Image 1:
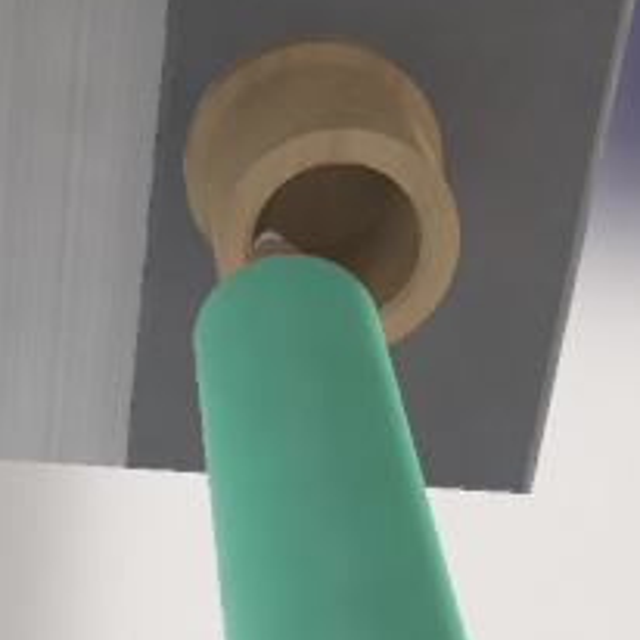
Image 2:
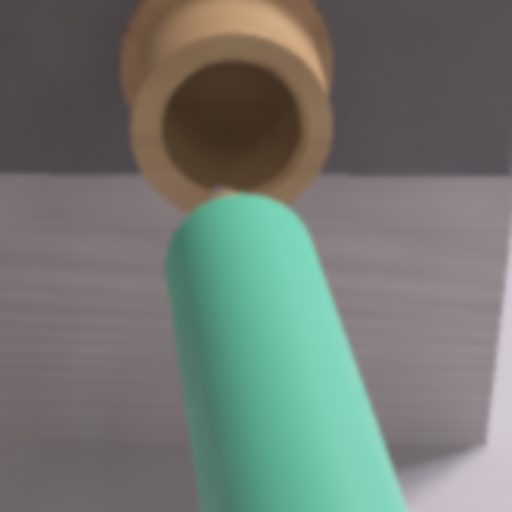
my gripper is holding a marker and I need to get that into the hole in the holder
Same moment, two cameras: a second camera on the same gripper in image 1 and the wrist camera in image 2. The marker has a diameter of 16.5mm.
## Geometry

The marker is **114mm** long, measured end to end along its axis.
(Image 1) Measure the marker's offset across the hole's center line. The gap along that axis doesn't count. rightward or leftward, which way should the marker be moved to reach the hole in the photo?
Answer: rightward
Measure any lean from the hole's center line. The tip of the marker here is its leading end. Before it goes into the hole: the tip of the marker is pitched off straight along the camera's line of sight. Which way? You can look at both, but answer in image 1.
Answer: Toward the lens
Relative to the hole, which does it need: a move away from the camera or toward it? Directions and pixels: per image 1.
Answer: away
